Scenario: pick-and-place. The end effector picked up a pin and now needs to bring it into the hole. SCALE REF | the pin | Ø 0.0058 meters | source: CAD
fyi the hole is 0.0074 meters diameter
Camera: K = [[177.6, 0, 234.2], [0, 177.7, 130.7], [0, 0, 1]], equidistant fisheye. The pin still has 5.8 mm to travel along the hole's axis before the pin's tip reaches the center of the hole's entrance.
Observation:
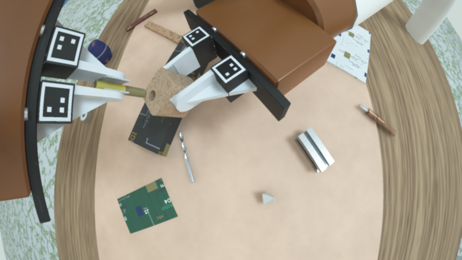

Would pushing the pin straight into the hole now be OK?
Yes. It's lined up and straight, so slide it straight in.

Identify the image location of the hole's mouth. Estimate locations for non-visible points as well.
[152, 95]

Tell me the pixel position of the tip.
[145, 93]

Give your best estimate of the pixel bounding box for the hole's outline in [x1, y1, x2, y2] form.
[148, 90, 155, 101]

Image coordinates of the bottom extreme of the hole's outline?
[151, 101]

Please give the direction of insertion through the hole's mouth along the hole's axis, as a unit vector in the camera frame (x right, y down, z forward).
[0.42, -0.01, 0.91]

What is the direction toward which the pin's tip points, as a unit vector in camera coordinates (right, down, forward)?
[0.42, -0.01, 0.91]

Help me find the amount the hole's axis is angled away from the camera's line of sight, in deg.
52 deg

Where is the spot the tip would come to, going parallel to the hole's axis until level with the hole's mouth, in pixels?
[152, 94]
